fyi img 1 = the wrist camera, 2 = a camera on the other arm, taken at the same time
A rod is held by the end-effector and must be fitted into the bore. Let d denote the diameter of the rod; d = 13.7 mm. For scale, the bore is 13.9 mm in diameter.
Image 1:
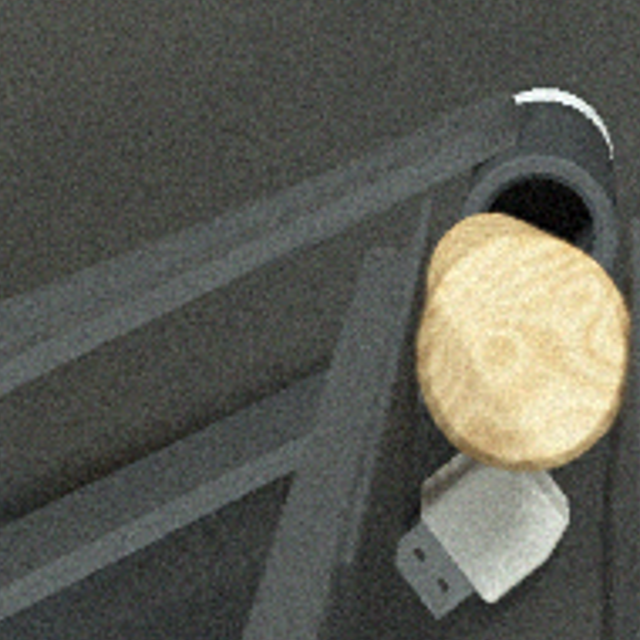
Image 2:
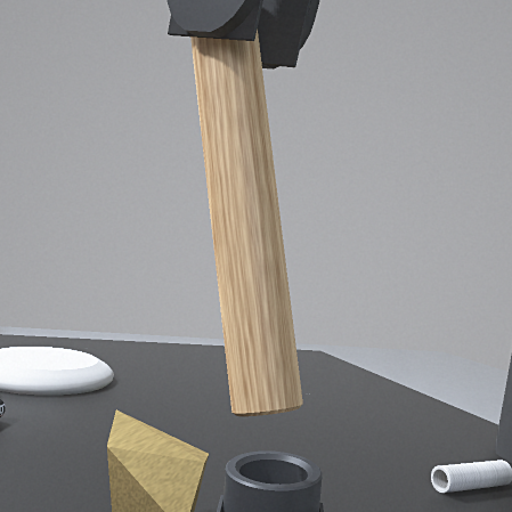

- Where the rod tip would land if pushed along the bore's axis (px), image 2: (263, 476)
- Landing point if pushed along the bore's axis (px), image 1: (495, 242)
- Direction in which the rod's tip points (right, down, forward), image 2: [0.12, 0.99, -0.09]

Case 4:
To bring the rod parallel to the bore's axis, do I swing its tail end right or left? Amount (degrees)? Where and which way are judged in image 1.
Left, 3°

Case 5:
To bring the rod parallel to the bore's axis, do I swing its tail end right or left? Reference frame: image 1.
Left

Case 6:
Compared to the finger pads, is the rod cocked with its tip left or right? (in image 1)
Left
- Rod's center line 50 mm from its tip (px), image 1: (505, 310)
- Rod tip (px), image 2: (267, 411)
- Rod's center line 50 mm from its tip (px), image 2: (238, 159)
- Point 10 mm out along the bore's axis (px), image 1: (536, 264)
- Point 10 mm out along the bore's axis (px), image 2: (277, 419)
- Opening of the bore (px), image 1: (538, 238)

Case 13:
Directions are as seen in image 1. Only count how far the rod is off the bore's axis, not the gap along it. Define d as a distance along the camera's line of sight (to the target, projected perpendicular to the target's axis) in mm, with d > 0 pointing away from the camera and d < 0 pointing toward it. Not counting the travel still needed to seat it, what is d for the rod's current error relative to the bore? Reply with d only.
1

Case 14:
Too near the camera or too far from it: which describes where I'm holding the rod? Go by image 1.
Too far from it.
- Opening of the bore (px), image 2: (274, 467)
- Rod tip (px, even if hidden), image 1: (489, 277)

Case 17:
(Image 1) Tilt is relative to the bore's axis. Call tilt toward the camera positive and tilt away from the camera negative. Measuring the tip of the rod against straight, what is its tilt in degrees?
-15°

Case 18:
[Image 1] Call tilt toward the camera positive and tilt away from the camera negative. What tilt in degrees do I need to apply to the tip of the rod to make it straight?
+15°

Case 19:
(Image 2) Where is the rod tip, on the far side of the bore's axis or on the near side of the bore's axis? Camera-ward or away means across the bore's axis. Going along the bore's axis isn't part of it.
Near side

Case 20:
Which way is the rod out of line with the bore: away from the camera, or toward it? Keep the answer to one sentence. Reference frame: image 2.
It is out of line toward the camera.

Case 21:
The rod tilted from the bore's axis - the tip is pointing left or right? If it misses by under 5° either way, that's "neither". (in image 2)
Right

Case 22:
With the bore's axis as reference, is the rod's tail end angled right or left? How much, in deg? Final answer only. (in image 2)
Left, 11°
